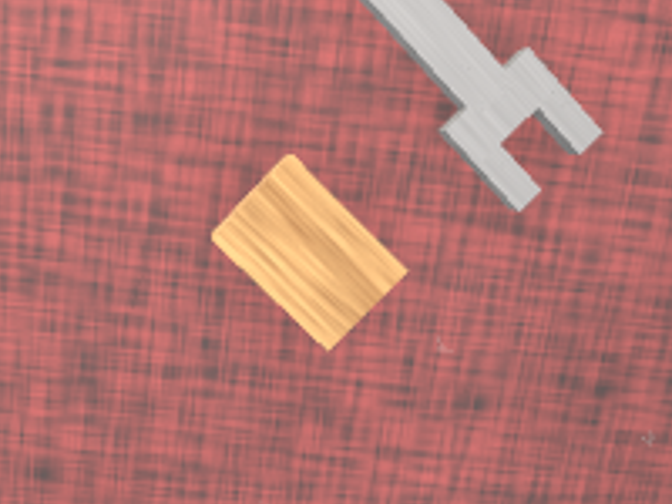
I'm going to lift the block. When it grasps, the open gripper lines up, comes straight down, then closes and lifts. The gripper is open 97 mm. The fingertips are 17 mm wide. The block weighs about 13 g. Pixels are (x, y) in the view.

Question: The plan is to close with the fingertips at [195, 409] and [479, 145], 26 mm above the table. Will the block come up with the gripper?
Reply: No
